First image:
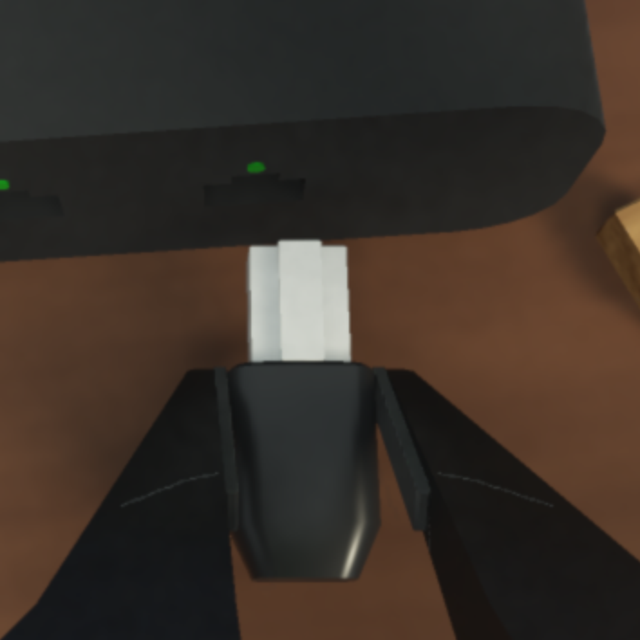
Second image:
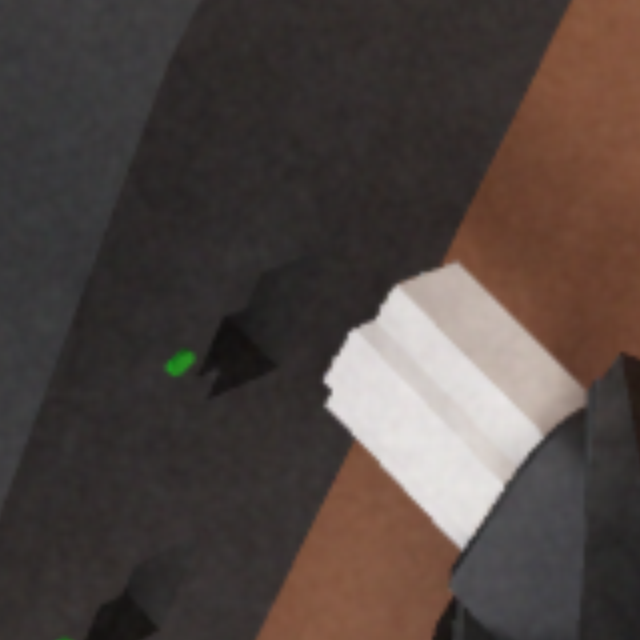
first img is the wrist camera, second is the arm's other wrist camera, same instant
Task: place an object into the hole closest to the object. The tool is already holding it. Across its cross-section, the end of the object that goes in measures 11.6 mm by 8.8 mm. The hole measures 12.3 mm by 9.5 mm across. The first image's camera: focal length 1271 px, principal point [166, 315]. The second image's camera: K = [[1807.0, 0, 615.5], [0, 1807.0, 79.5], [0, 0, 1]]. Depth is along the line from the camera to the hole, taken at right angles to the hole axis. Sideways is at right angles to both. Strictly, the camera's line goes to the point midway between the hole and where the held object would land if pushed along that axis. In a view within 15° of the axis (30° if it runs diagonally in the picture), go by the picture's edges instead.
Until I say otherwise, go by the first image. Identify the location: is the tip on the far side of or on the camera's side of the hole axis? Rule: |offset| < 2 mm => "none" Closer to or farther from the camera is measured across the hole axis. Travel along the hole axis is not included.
far side
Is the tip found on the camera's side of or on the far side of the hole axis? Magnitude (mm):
far side, 3.0 mm
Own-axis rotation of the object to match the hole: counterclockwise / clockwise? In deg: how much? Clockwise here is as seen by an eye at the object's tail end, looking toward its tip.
counterclockwise, 2°
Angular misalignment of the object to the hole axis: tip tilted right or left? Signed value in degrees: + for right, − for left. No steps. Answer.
3
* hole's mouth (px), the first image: [254, 192]
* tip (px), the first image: [295, 254]
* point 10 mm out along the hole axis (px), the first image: [260, 269]
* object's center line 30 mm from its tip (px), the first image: [302, 496]
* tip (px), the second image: [389, 330]
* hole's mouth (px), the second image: [270, 322]
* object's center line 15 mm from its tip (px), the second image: [537, 483]
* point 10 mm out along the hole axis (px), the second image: [365, 415]
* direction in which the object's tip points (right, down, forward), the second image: [-0.70, -0.63, 0.34]
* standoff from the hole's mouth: 7.4 mm
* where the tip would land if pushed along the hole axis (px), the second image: [318, 264]
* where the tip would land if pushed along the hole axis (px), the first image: [290, 198]
